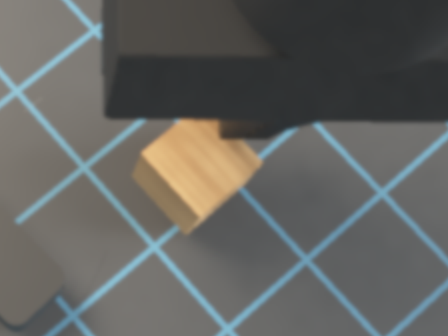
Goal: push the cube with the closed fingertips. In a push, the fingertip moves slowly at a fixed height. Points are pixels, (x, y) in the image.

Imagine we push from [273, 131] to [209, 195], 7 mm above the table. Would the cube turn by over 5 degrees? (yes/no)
yes
